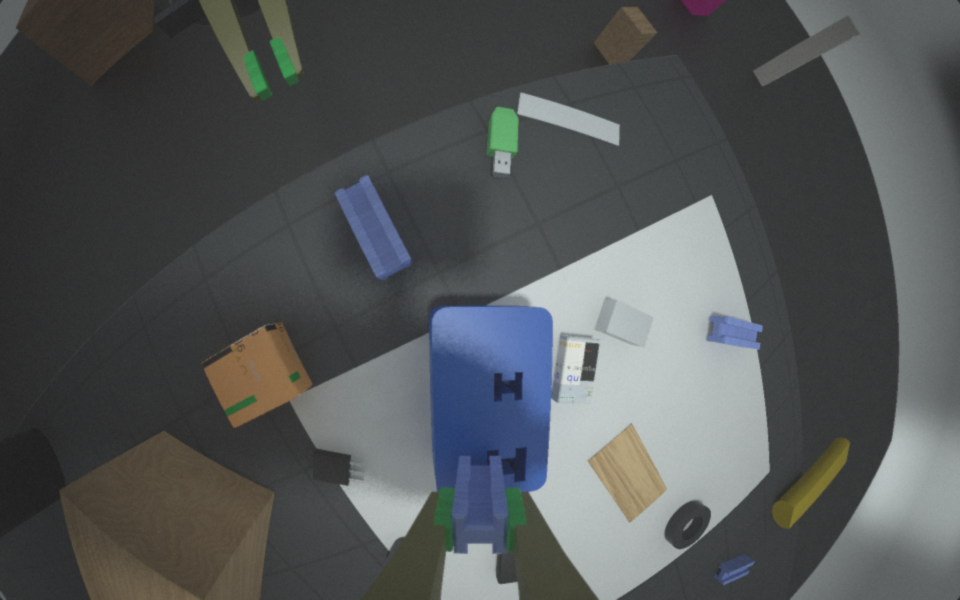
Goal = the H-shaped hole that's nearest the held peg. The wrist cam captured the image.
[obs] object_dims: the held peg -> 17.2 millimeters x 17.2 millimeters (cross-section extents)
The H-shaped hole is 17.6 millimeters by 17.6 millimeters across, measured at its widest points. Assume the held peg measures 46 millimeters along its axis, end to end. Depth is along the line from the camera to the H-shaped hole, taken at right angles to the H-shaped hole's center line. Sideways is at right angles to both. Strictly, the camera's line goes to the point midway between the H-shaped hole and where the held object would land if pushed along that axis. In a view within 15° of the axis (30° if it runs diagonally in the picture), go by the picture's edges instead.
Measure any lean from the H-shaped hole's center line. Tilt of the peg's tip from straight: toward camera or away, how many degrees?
Away, 4°

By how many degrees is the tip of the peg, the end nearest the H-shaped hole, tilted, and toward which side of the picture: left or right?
9° to the right

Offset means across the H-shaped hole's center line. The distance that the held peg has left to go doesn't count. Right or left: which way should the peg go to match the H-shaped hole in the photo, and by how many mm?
Right, 11.6 mm

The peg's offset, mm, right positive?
-11.6 mm

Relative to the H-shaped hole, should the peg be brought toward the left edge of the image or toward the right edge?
It should be brought toward the right edge.
